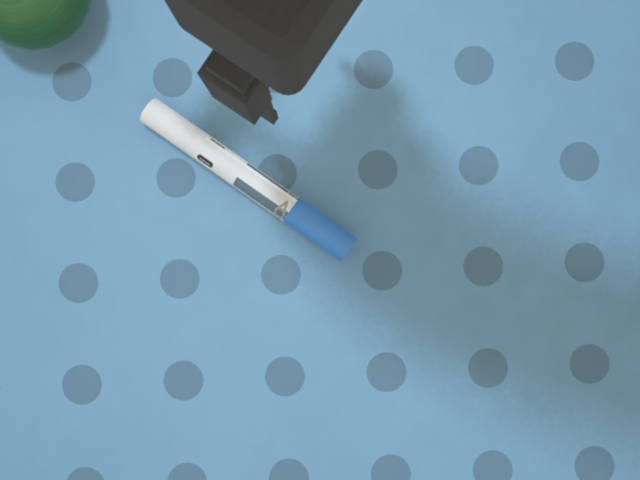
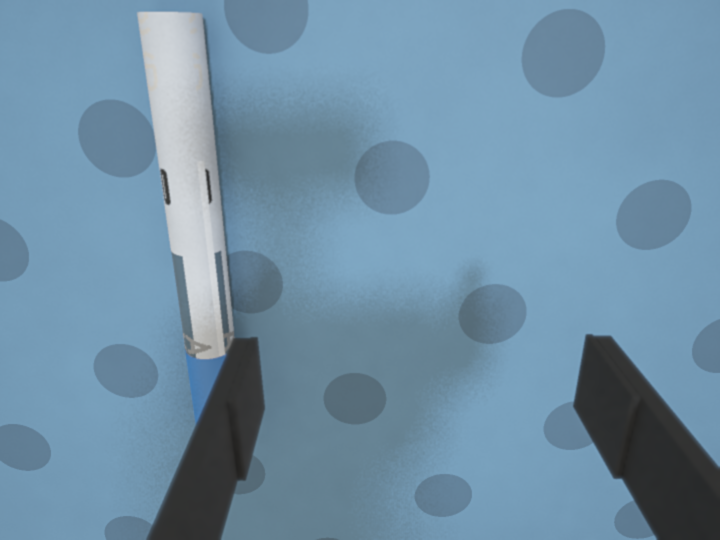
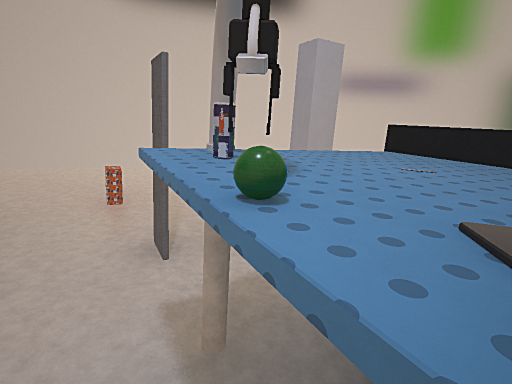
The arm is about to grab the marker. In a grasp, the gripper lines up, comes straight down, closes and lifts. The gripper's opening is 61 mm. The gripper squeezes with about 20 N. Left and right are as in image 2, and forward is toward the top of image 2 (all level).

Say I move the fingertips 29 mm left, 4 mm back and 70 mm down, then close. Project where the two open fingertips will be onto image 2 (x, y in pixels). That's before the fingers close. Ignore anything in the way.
[210, 254] and [403, 252]

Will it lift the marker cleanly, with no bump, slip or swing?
No

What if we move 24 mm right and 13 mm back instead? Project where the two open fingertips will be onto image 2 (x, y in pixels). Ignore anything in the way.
[383, 426] and [686, 425]

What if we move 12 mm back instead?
[266, 423] and [568, 422]

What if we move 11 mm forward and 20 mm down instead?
[274, 278] and [553, 275]

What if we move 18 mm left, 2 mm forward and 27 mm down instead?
[207, 299] and [463, 297]

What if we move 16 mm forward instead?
[255, 300] and [592, 297]

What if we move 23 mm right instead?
[379, 373] and [697, 371]

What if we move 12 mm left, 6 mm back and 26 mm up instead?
[157, 499] and [555, 498]
